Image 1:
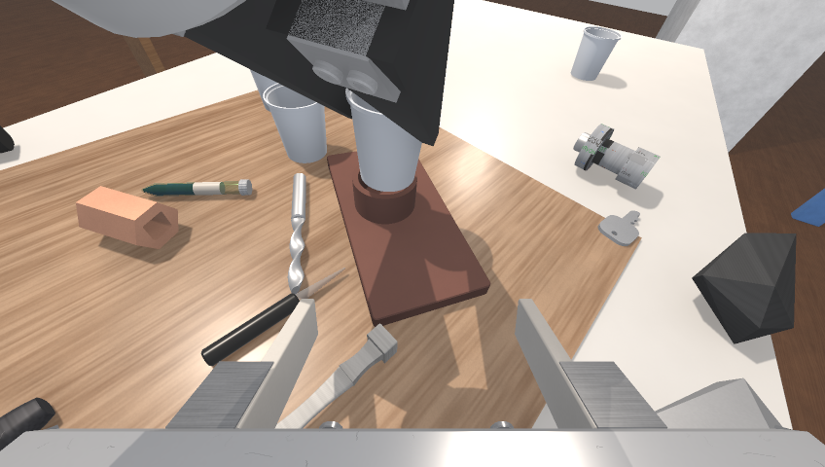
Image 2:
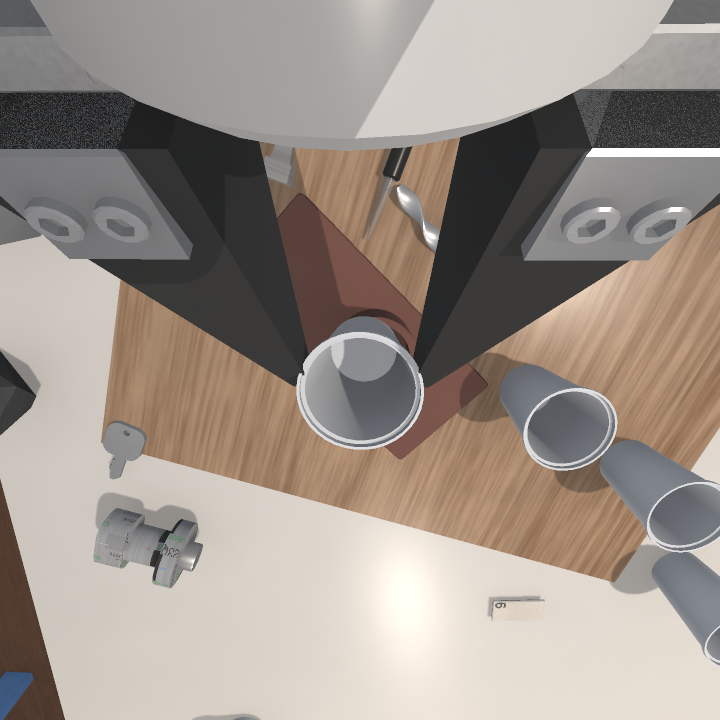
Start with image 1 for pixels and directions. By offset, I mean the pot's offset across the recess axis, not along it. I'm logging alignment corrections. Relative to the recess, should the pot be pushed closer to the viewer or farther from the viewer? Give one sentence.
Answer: It should be pushed farther from the viewer.
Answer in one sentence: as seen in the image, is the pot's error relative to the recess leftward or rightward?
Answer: Its error is rightward.
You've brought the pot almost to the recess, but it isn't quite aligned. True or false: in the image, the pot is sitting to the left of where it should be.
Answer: False
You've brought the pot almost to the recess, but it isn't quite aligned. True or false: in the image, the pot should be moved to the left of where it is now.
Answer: True
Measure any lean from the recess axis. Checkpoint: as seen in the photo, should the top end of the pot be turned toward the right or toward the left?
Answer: left
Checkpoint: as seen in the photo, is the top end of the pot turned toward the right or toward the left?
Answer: right
